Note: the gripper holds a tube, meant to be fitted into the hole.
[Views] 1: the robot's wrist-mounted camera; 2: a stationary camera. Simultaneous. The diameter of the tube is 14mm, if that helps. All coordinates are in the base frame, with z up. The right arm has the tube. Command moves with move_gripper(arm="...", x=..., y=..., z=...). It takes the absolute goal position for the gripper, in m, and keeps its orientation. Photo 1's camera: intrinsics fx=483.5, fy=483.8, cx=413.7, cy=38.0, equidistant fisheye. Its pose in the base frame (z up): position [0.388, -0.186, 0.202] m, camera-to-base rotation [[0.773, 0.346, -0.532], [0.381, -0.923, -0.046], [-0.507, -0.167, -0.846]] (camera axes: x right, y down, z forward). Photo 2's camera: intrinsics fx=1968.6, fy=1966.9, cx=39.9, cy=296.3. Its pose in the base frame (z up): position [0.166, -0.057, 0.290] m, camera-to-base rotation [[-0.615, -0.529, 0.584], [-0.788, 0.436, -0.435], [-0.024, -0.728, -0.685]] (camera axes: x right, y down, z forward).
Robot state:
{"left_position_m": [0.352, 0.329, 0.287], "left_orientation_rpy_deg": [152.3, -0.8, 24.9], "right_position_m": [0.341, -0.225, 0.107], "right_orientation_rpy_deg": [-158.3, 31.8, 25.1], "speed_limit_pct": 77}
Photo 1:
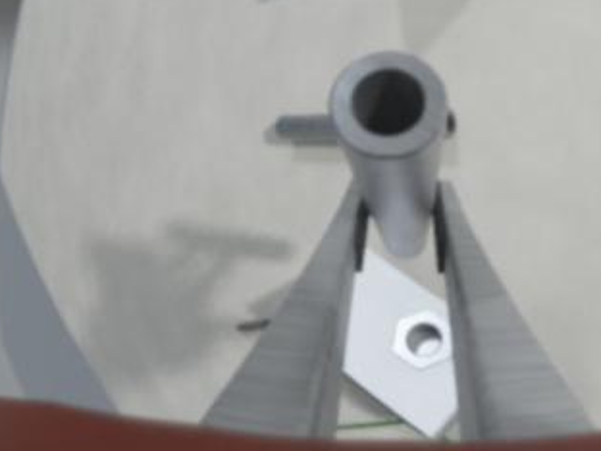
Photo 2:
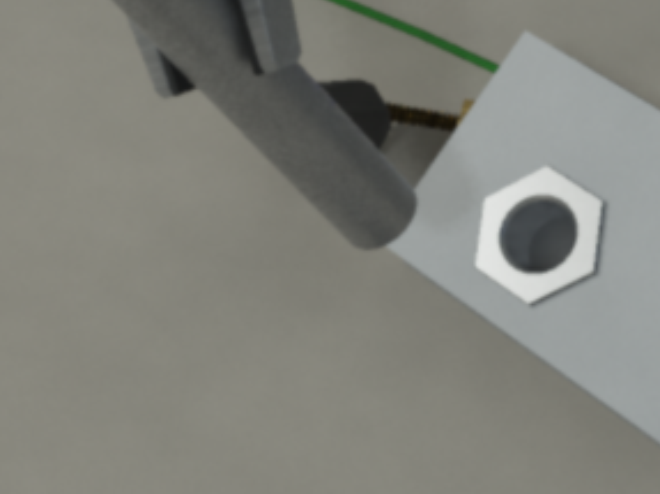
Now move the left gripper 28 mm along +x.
move_gripper(arm="left", x=0.380, y=0.329, z=0.287)

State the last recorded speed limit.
77%
